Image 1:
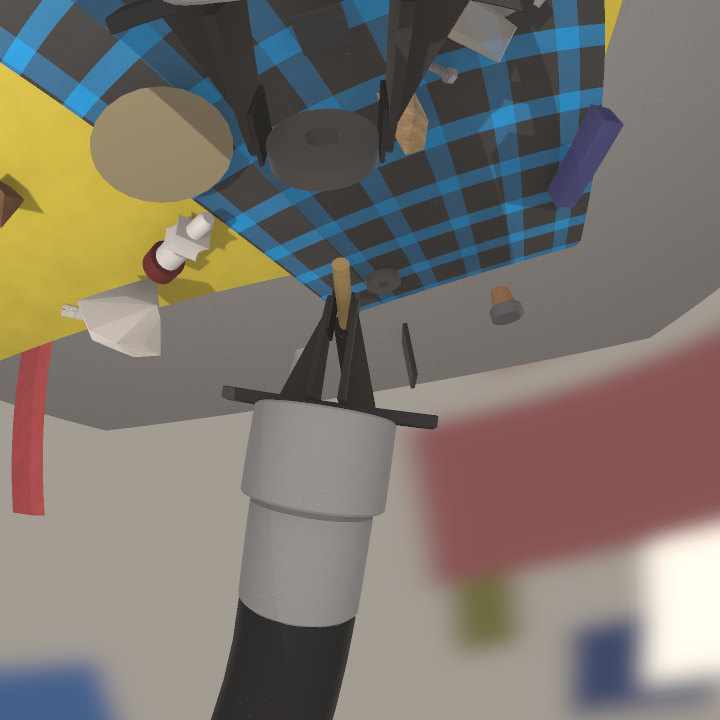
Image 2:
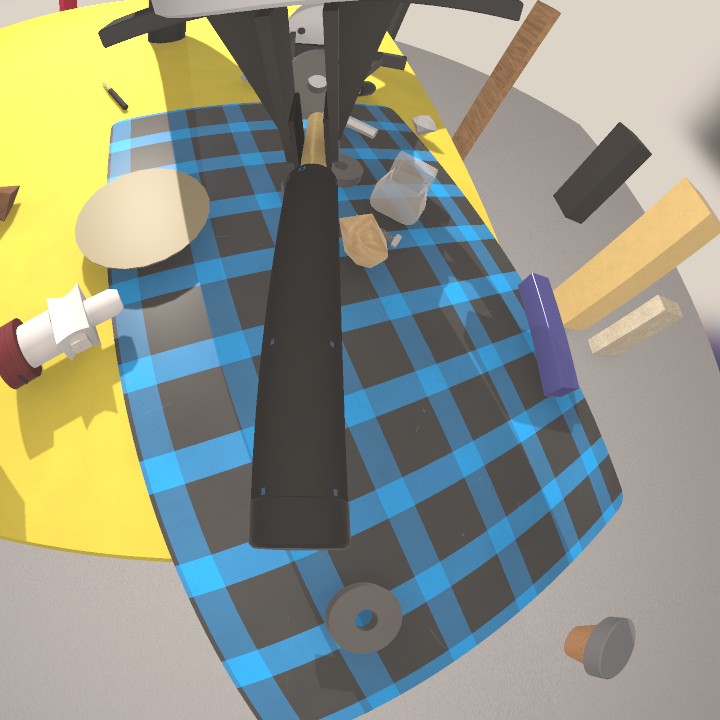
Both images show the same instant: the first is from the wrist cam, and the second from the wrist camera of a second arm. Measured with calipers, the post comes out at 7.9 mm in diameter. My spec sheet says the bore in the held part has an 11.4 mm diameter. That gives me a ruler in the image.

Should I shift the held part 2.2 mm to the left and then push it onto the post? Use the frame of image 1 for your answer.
Not yet. That move goes the wrong way. Swing the held part's back end 7.5° away from the viewer, pivoting on its leading end. Move the held part 2.2 mm to the right. Then guide it straight on.
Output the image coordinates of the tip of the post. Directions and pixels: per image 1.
(340, 263)
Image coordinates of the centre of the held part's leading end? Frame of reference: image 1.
(323, 155)
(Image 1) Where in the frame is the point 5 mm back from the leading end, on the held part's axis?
(322, 144)
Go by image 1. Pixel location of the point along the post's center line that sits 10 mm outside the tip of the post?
(339, 248)
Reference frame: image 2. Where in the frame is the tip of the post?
(317, 121)
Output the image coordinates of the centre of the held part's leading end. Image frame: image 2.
(317, 84)
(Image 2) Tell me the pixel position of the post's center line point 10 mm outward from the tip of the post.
(318, 112)
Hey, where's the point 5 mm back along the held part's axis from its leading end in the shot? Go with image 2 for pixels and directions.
(318, 81)
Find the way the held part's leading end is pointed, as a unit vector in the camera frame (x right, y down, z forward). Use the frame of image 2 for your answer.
[-0.01, 0.91, -0.41]
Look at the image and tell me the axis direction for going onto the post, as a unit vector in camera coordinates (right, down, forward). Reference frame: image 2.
[0.04, 0.86, -0.51]
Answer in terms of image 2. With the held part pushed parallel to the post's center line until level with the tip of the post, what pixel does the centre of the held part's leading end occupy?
(312, 120)
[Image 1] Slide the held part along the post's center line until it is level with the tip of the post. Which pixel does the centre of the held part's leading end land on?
(335, 264)
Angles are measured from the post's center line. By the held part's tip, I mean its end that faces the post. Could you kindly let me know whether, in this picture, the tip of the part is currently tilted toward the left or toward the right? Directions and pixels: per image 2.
The tip is tilted toward the left.
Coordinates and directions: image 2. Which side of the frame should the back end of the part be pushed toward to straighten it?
Left
